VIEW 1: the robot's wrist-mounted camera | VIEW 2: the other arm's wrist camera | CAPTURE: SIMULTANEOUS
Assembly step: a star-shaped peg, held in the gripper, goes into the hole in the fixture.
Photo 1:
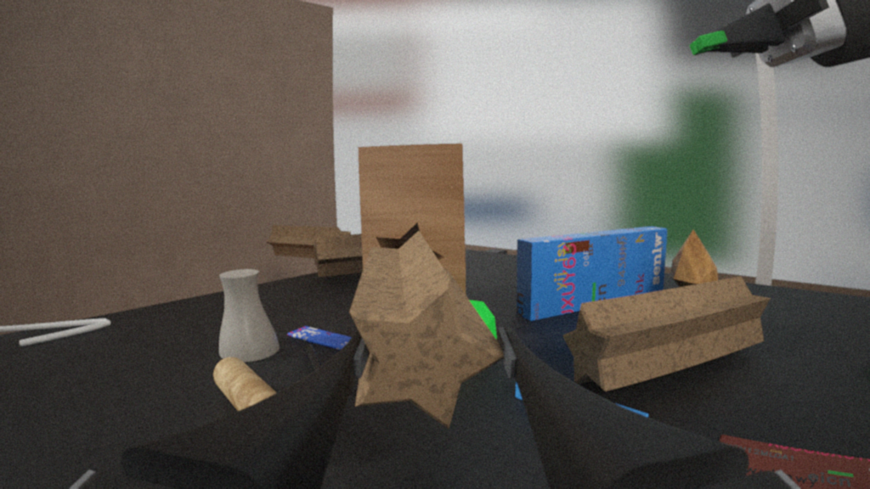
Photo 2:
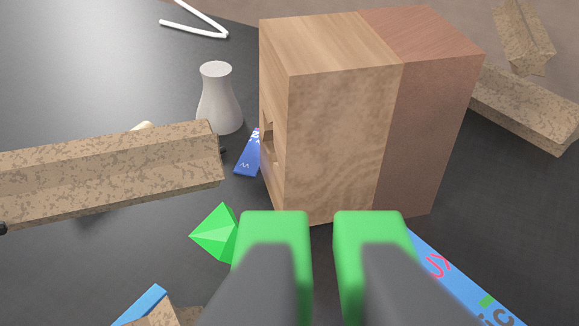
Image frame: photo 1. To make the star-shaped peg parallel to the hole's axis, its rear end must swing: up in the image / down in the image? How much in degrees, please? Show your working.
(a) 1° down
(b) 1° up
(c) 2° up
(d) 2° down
Tip at [406, 270]
50 mm back along its center line: [410, 293]
If it were straight, that would be at [398, 296]
The difference has a component of 3.3 px up in the image
At about 2.34 px/mm, that's 3.3 / 2.34 = 1.4 mm
Its rear end leans asin(1.4 / 50) = 2° that way, so its tip points down in the image
Answer: d

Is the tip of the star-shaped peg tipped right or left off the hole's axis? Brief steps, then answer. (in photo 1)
Tip at [406, 270]
50 mm back along its center line: [410, 293]
If it were straight, that would be at [398, 296]
The difference has a component of 11.9 px right
At about 2.43 px/mm, that's 11.9 / 2.43 = 4.9 mm
Its rear end leans asin(4.9 / 50) = 6° that way, so its tip points left
Answer: left

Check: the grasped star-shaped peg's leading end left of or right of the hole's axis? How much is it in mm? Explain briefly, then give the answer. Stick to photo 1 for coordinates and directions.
Tip at [406, 270], hole at [407, 258]
Gap along the axis ≈ 32.2 mm
Pushed straight in, it lands at [409, 259]
Its miss has a component of 2.4 px right
Scale that way ≈ 1.69 px/mm
Offset = 2.4 / 1.69 = 1.4 mm
Answer: 1.4 mm right

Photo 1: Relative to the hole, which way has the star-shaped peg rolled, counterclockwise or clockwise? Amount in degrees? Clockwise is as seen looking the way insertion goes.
2° clockwise

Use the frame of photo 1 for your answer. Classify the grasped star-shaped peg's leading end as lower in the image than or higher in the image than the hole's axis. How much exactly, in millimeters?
0.7 mm lower
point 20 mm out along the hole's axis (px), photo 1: [404, 264]
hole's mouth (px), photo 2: [269, 143]
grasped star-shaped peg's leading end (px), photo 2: [216, 153]
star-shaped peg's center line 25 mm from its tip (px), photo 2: [173, 161]
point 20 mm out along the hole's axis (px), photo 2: [236, 147]
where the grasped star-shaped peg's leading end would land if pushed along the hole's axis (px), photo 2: [269, 145]
